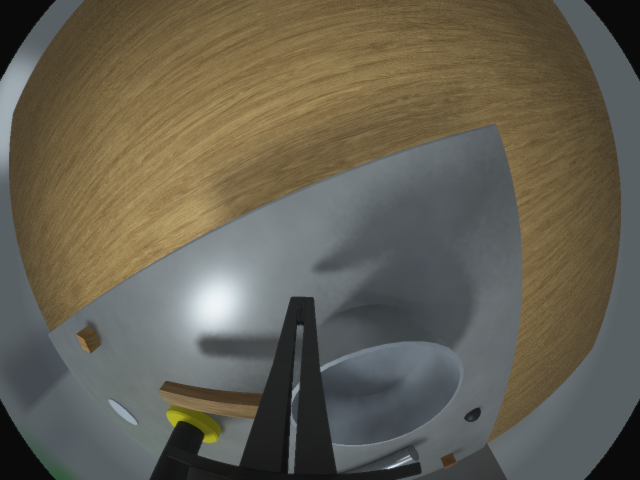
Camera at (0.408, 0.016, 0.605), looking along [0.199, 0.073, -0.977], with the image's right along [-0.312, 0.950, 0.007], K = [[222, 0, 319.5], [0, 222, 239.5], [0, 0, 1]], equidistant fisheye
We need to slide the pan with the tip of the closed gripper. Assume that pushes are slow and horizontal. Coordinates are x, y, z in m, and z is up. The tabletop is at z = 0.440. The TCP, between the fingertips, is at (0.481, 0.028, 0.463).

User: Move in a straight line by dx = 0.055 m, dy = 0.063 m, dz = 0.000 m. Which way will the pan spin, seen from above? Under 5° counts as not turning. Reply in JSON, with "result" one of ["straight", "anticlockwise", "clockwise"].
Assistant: {"result": "straight"}

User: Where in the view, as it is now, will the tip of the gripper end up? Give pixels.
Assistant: (354, 368)
